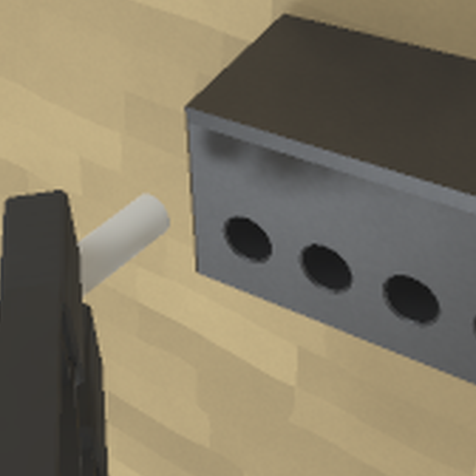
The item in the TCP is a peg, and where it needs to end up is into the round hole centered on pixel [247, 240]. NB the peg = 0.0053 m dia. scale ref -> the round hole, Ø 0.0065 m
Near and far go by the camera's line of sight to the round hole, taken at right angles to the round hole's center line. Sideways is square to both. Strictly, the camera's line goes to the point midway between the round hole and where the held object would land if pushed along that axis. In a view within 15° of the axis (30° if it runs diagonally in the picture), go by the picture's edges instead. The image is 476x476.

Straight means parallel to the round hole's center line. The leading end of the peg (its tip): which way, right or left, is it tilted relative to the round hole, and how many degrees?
Right, 7°
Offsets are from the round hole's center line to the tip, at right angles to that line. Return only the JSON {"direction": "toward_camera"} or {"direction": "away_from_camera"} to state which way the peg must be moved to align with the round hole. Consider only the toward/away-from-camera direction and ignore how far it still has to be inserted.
{"direction": "away_from_camera"}
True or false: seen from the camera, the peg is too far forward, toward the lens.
True
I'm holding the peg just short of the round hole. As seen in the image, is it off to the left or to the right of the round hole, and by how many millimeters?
To the left, 10.8 mm
